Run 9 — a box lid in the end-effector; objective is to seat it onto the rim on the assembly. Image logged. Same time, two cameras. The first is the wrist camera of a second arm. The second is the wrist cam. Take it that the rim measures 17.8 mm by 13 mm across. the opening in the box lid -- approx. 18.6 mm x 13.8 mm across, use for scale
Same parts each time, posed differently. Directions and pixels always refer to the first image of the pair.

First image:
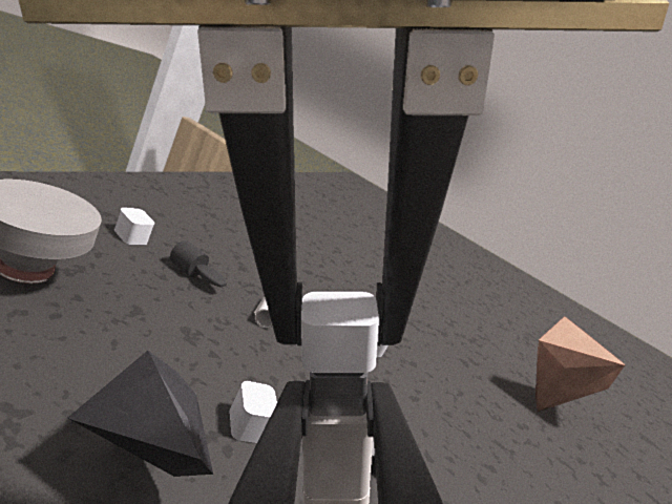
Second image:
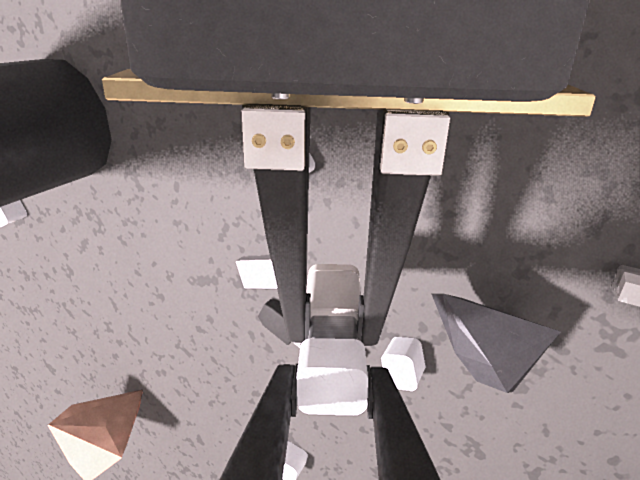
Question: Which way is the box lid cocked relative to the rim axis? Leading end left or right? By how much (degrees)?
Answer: 0.0 degrees
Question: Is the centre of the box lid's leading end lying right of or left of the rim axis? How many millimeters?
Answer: 0.0 mm
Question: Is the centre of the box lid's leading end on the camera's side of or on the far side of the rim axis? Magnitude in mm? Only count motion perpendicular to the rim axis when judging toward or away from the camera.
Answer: 0.0 mm
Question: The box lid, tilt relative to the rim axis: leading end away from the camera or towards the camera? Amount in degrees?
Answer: 0.0 degrees
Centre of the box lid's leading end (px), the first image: (338, 354)
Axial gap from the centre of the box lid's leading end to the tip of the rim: 3.7 mm

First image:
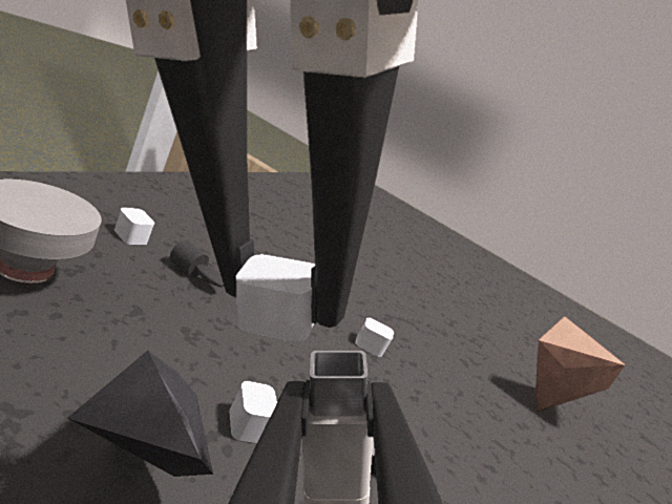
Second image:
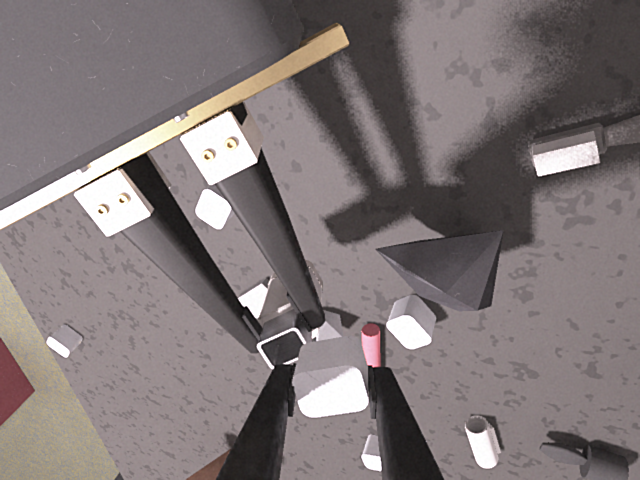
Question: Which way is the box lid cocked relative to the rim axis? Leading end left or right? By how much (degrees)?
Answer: 3.7 degrees left
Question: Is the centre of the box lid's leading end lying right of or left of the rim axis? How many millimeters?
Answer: 18.7 mm left
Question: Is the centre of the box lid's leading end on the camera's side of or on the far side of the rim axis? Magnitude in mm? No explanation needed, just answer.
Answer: 5.9 mm to the far side
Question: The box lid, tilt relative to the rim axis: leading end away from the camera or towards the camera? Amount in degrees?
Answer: 1.5 degrees away
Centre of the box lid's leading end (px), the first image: (277, 320)
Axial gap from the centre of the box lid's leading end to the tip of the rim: 12.8 mm

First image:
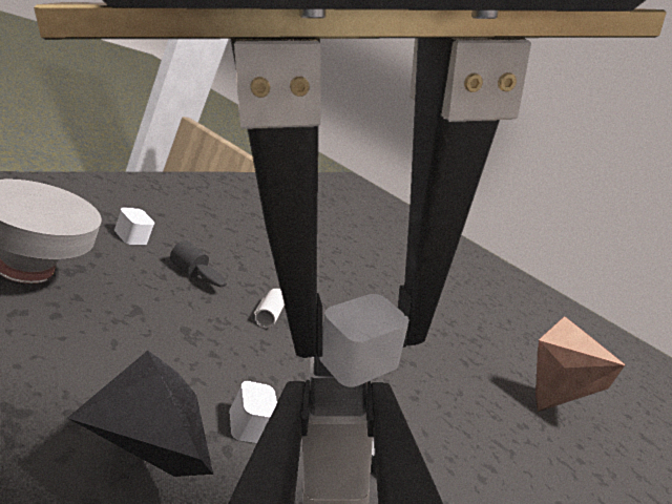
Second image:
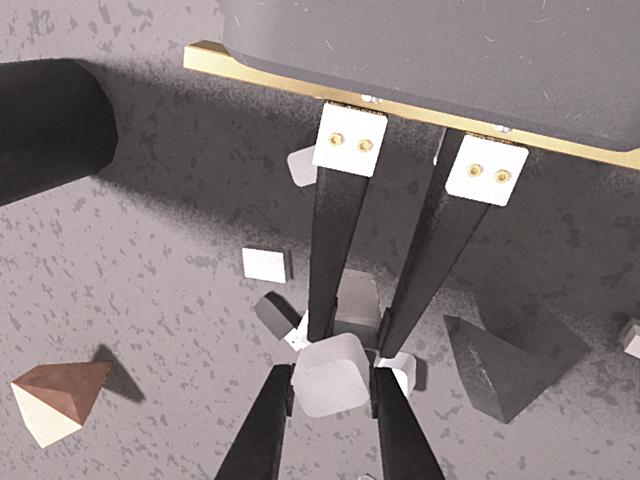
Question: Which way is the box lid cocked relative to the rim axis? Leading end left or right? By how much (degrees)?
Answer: 5.9 degrees left
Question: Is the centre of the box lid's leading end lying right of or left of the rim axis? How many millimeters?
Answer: 6.4 mm right
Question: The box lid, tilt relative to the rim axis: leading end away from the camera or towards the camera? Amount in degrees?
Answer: 2.2 degrees away
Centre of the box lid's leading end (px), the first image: (359, 360)
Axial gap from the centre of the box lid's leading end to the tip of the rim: 1.7 mm
